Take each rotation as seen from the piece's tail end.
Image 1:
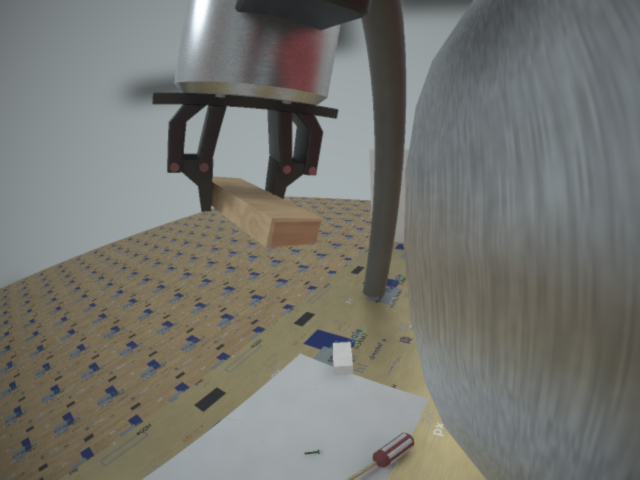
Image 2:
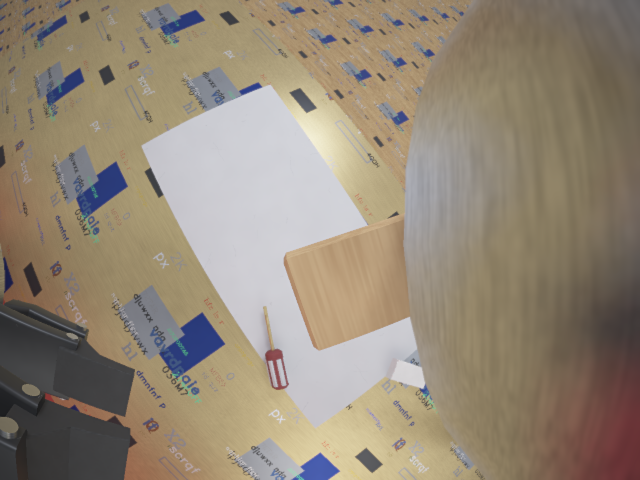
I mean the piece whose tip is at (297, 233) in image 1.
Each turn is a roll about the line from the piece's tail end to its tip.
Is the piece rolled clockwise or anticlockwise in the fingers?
anticlockwise
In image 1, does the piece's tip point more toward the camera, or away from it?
toward
